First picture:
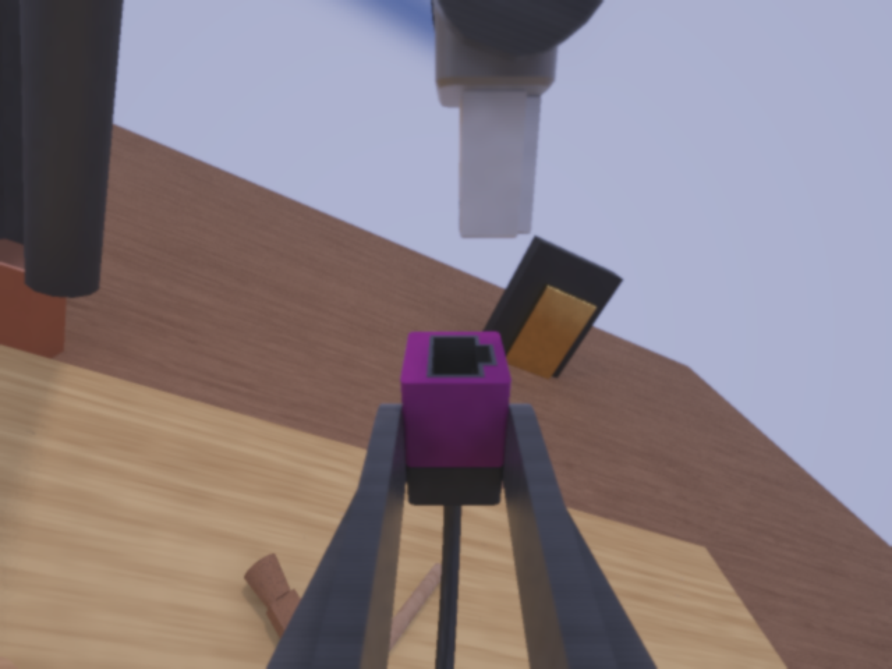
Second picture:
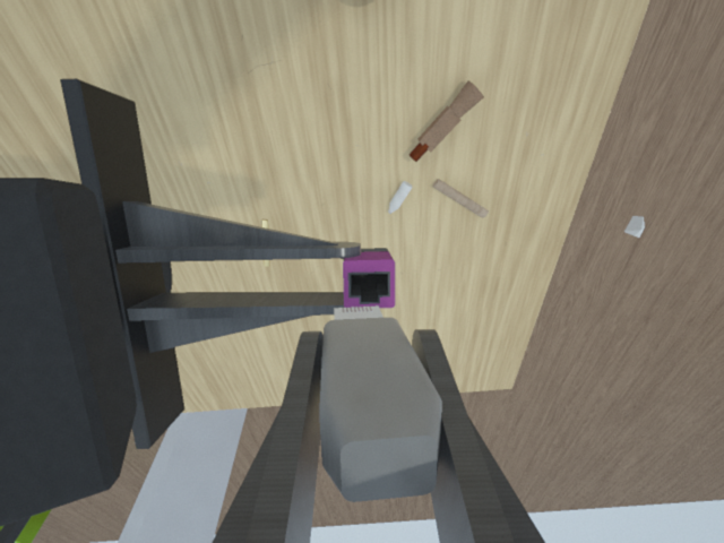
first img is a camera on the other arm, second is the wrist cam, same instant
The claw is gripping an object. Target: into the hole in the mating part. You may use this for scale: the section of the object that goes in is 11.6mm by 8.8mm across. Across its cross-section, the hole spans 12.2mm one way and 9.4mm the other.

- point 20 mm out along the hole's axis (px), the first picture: (456, 228)
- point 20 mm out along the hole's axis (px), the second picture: (371, 304)
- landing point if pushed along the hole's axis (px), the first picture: (478, 367)
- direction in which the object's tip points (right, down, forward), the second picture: [-0.10, -0.22, 0.97]
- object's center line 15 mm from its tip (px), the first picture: (489, 98)
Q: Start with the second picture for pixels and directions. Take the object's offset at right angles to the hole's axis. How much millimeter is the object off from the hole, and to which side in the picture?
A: 4.1 mm to the left
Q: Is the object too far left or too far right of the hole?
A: left
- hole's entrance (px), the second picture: (369, 284)
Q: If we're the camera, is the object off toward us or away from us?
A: away from us
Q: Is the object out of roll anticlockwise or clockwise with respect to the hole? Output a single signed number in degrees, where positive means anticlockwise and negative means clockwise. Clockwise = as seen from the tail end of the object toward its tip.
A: -0.5
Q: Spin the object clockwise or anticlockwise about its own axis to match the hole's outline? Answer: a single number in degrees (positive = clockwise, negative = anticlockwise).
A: -0.5
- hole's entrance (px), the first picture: (454, 354)
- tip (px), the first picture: (484, 231)
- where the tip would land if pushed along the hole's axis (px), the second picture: (356, 295)
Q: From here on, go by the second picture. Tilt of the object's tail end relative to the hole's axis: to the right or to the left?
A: right
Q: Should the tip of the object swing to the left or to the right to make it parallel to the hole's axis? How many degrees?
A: right, 4.9°
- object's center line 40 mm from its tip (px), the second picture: (378, 418)
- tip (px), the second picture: (356, 318)
